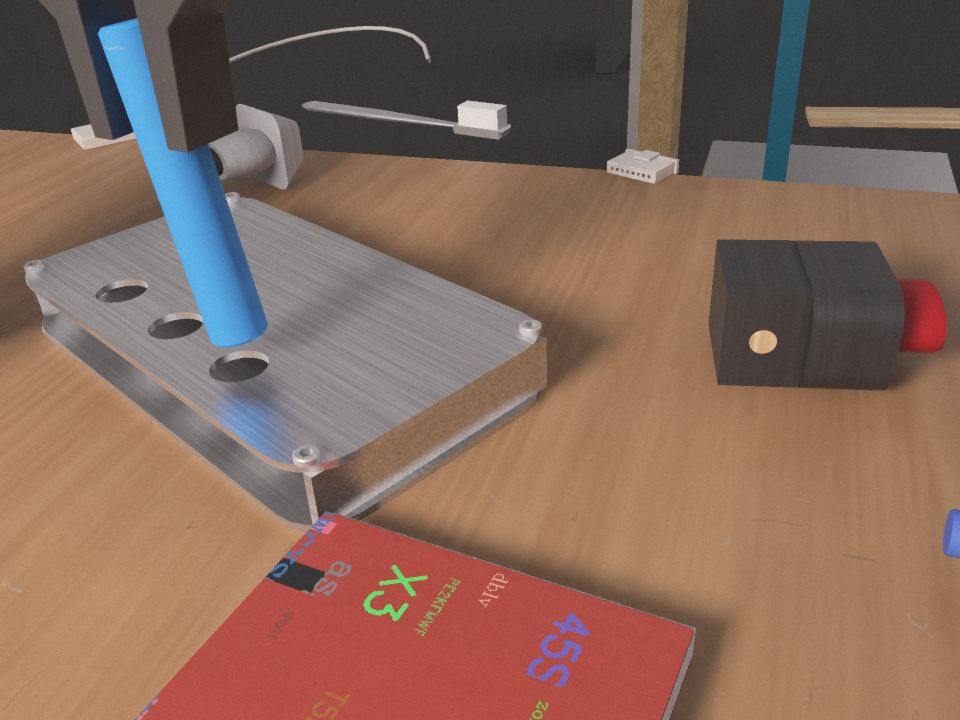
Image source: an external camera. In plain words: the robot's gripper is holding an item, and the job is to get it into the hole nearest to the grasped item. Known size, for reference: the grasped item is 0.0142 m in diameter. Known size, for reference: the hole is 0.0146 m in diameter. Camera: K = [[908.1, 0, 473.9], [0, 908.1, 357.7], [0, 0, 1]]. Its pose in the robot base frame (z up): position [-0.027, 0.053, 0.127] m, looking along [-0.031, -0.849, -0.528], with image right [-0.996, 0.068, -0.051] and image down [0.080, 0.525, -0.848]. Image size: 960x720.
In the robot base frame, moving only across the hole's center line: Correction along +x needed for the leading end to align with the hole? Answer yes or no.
Yes

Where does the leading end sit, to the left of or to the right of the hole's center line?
Right

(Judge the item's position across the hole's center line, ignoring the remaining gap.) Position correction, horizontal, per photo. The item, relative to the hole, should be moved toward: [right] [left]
Left

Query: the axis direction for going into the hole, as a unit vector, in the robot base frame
[0.00, 0.00, -1.00]

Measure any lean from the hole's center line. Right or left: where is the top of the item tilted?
left

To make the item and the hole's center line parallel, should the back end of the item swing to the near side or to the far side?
Near side

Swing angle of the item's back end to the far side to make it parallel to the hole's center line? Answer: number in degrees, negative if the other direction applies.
-8

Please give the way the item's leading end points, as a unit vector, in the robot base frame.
[-0.14, 0.10, -0.99]

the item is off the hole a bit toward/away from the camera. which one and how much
away, 1.0 mm

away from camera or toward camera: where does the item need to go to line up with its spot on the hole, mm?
toward camera, 1.0 mm

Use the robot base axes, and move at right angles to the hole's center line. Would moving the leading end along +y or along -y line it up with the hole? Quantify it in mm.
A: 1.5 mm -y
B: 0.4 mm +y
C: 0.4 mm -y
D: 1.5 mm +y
D

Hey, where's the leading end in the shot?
(240, 335)

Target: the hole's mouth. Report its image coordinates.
(239, 366)

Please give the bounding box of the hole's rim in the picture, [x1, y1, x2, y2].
[209, 350, 268, 382]

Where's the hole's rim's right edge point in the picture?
(268, 359)

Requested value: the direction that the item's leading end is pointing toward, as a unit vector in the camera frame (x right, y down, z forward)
[0.20, 0.88, 0.44]

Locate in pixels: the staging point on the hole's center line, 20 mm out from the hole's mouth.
(223, 294)

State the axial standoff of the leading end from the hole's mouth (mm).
7.8

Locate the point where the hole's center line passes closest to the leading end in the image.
(233, 339)

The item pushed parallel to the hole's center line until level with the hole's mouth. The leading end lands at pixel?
(246, 362)
